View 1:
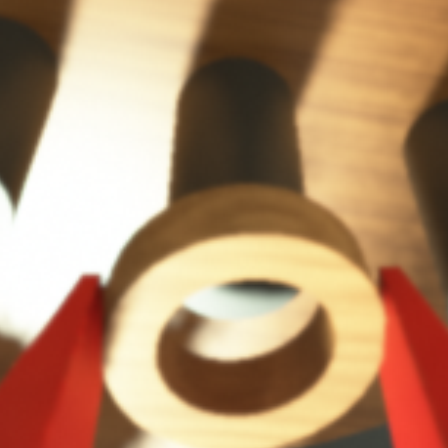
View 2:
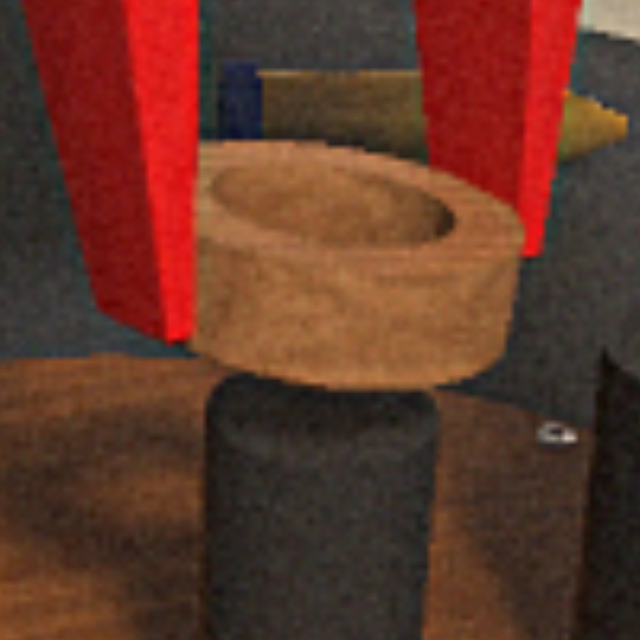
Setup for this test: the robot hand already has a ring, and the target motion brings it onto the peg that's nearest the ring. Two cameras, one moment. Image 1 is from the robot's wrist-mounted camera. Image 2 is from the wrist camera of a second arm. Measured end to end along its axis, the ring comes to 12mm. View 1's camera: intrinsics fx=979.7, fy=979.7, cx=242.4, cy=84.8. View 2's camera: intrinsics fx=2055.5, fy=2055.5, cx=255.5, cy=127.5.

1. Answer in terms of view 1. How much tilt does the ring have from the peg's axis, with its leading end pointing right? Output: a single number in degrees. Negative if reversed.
-6
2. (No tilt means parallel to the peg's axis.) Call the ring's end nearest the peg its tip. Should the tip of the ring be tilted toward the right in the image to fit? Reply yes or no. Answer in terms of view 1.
yes
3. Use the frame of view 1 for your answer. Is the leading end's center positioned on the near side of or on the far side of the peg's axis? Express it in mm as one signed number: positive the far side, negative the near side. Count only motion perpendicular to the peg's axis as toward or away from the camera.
-2.1
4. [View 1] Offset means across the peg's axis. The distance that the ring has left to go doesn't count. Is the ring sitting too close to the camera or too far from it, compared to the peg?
Too close
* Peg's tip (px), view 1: [236, 260]
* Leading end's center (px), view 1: [236, 294]
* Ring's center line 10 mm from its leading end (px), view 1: [244, 338]
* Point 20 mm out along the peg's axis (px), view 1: [237, 344]
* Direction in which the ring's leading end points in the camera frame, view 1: [-0.12, -0.47, 0.88]
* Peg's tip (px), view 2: [322, 409]
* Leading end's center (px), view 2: [316, 310]
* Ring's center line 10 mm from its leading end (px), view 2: [329, 224]
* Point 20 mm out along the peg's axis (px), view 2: [332, 240]
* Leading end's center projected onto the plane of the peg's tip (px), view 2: [311, 401]
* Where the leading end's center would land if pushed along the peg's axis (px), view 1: [236, 250]
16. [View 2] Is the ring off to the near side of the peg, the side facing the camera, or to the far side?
far
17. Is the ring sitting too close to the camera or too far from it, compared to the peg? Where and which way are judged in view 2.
Too far
